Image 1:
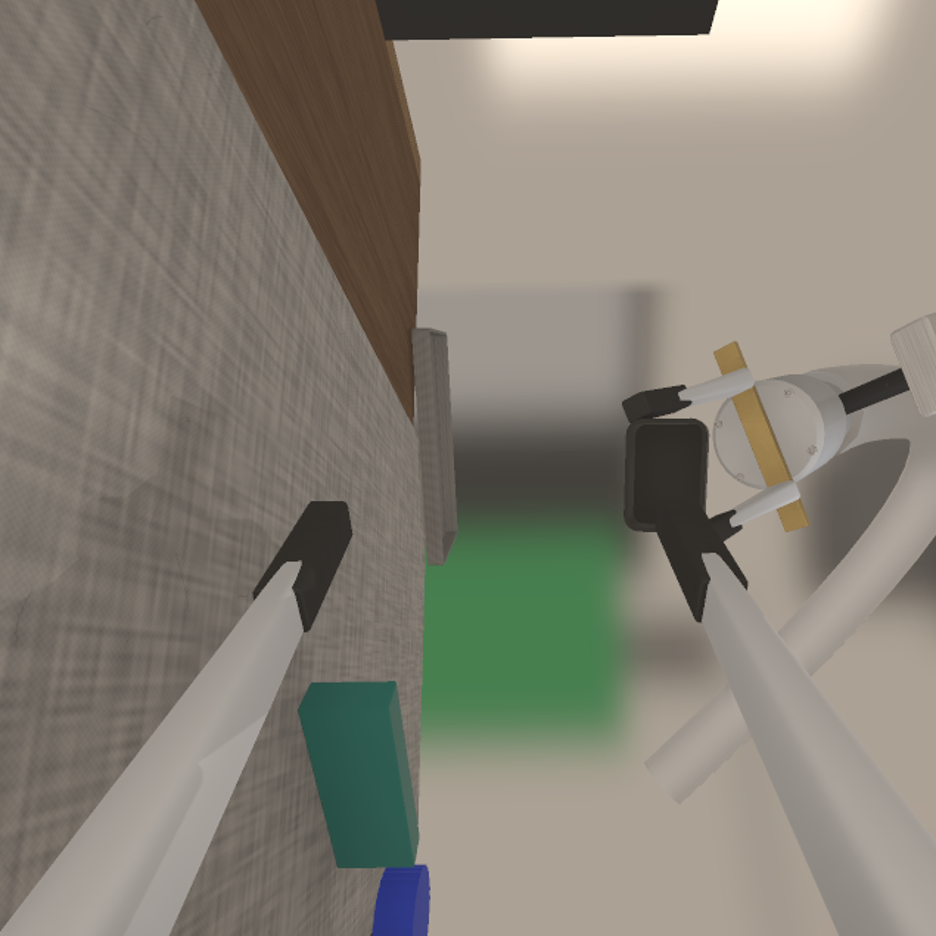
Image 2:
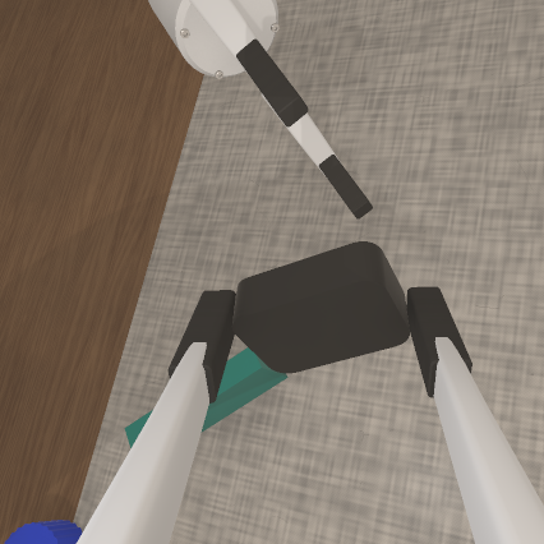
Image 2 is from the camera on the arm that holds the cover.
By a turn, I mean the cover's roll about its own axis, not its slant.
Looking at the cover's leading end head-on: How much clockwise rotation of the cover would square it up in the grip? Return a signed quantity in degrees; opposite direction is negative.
-24
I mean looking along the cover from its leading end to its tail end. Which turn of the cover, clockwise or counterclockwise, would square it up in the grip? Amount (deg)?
24° counterclockwise
